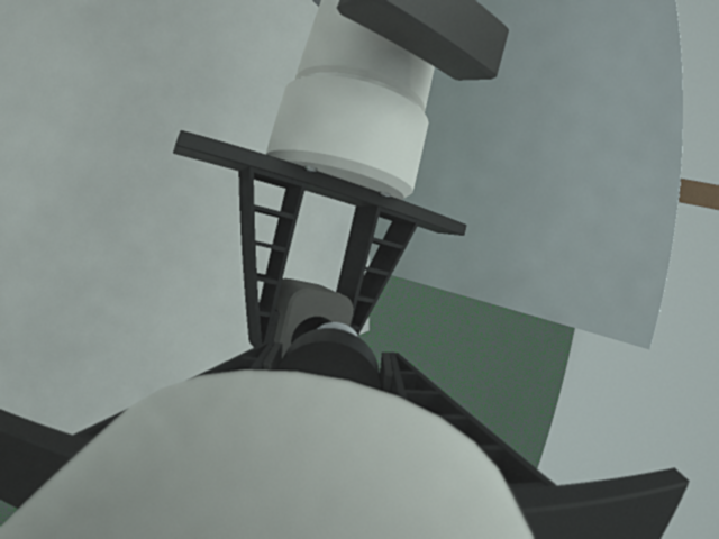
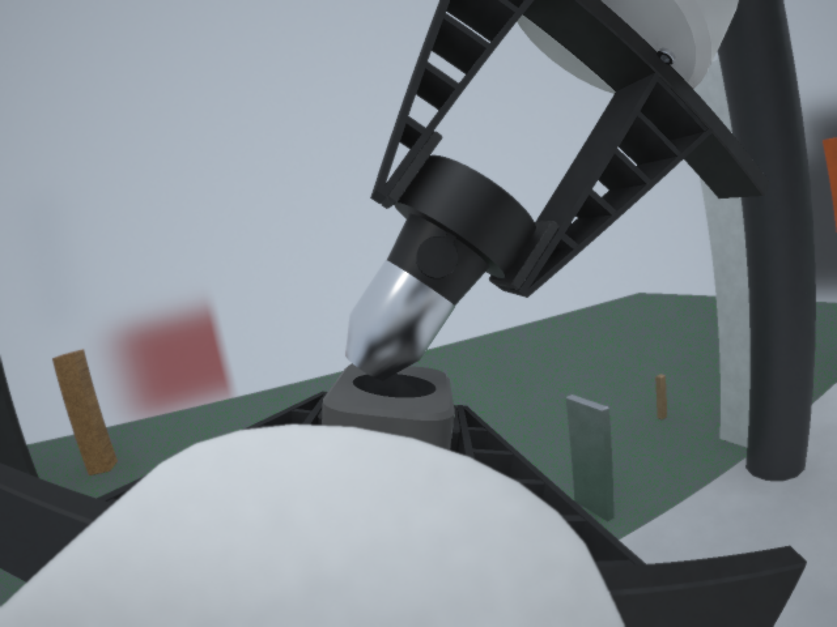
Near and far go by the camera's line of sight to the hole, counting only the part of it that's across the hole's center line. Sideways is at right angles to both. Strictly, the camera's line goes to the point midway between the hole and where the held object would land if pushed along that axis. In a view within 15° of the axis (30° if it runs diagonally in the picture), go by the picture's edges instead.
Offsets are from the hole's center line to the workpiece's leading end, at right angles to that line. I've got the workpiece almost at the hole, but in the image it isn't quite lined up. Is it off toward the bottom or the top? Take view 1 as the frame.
top
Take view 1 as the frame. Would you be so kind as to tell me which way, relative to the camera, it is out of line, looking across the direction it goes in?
Away from the camera
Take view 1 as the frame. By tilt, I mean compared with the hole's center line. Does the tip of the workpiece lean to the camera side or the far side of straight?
It leans to the far side, by 24°.
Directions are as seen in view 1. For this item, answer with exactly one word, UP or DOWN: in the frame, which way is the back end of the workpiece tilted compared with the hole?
DOWN
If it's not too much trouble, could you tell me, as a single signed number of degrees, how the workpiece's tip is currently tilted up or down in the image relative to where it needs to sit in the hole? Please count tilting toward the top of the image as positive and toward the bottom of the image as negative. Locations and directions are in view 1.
+17°
